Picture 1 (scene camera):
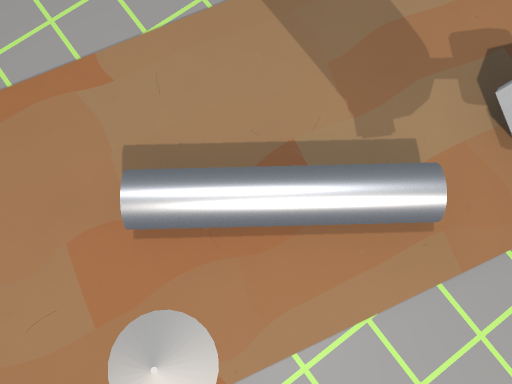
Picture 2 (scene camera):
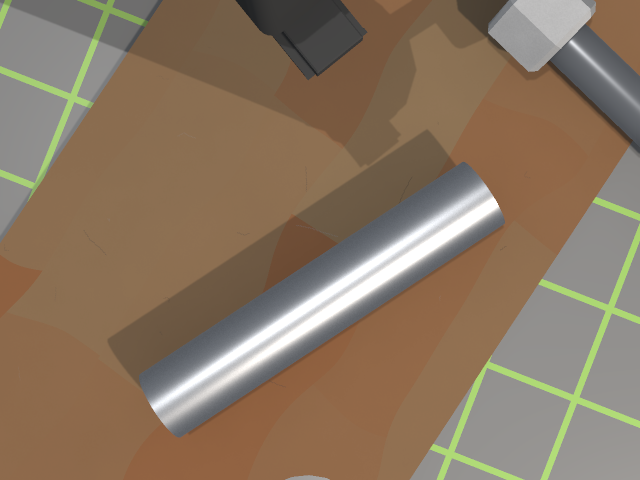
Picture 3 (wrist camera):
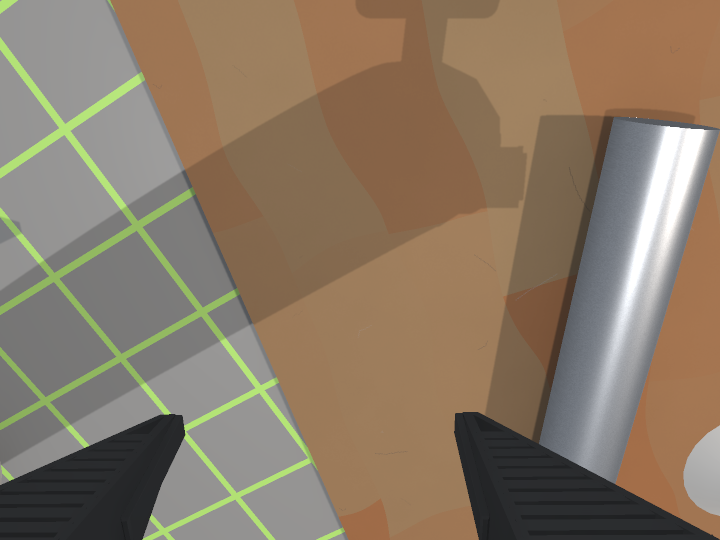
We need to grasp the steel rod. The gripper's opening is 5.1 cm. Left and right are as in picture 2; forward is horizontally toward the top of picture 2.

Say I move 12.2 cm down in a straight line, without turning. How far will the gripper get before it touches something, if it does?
All the way
